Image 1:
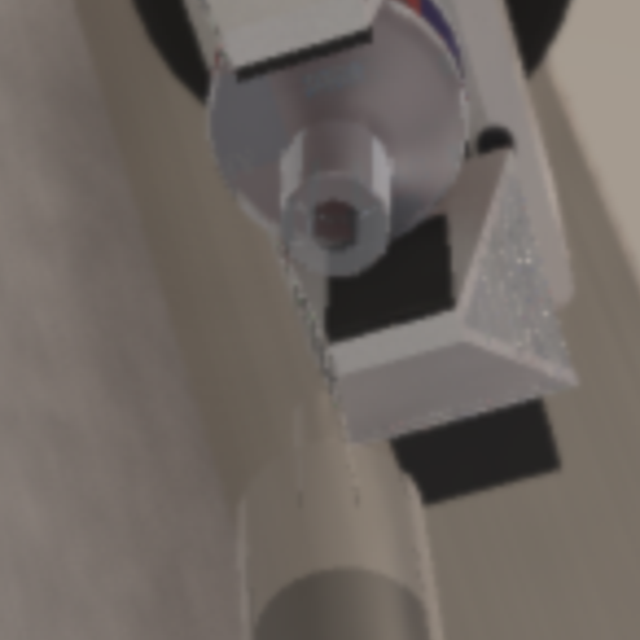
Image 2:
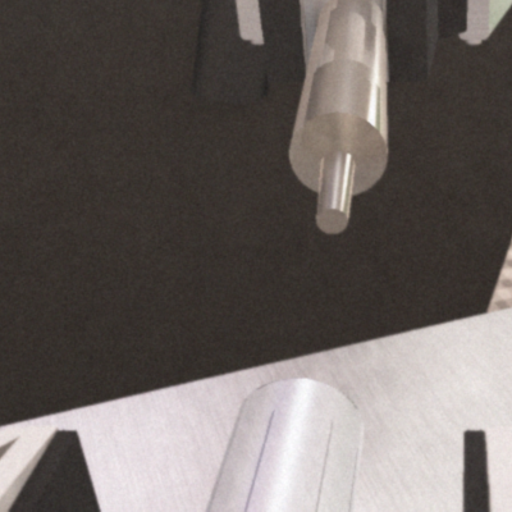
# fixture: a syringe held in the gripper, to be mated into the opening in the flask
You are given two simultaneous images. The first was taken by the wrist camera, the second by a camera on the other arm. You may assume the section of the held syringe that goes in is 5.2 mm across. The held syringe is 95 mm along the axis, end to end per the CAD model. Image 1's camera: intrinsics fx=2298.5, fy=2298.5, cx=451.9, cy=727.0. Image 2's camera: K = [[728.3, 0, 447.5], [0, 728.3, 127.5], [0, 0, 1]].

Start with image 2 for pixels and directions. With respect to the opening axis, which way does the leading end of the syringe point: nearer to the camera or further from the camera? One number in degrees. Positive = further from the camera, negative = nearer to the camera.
+1

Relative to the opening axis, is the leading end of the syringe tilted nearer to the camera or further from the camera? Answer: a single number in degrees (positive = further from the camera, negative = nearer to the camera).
+1

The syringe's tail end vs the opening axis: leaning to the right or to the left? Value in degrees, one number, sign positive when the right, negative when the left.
-5

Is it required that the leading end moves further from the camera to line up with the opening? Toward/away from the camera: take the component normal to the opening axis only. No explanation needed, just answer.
No
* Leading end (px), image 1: [319, 412]
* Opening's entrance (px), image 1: [334, 226]
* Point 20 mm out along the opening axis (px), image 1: [332, 307]
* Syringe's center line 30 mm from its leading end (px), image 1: [339, 604]
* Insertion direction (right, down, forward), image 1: [-0.03, -0.56, 0.83]
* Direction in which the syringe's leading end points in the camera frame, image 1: [-0.10, -0.61, 0.79]
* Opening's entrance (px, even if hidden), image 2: [301, 422]
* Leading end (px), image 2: [332, 221]
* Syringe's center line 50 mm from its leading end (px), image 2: [346, 74]
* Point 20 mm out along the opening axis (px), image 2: [333, 283]
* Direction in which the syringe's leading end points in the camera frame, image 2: [0.08, 0.46, -0.88]
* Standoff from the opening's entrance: 36.0 mm
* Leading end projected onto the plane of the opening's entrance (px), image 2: [274, 437]
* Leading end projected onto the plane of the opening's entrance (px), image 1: [325, 254]
